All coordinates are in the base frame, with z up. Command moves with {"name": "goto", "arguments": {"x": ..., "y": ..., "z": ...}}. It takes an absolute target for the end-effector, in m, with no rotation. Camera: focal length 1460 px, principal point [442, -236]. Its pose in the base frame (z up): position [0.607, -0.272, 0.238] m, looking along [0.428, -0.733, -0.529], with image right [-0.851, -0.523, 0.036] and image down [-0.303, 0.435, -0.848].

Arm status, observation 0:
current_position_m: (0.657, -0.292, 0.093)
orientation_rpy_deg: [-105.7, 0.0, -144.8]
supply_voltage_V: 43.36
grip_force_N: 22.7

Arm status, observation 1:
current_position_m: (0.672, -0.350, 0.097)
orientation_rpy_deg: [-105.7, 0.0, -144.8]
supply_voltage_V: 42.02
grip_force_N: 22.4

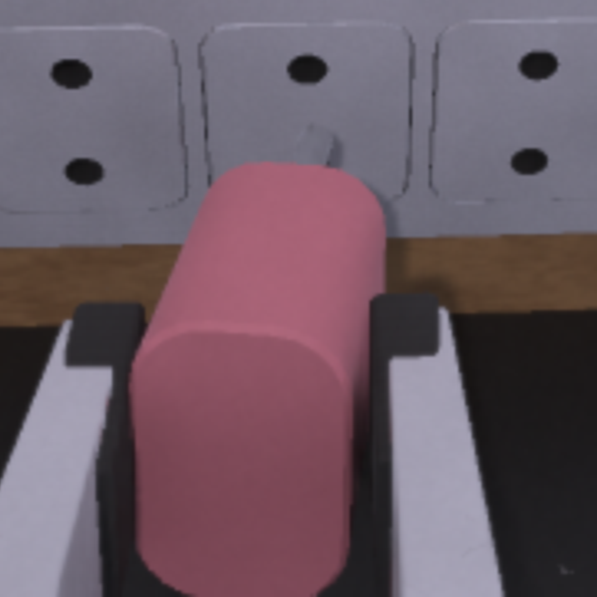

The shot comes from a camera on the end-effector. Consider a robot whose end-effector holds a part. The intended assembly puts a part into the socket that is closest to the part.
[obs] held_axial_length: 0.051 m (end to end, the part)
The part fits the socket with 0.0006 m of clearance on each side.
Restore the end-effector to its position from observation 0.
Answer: {"name": "goto", "arguments": {"x": 0.657, "y": -0.292, "z": 0.093}}
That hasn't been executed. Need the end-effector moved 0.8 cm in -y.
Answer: {"name": "goto", "arguments": {"x": 0.672, "y": -0.358, "z": 0.097}}
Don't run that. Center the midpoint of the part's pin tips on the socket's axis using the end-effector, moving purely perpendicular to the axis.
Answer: {"name": "goto", "arguments": {"x": 0.673, "y": -0.349, "z": 0.097}}
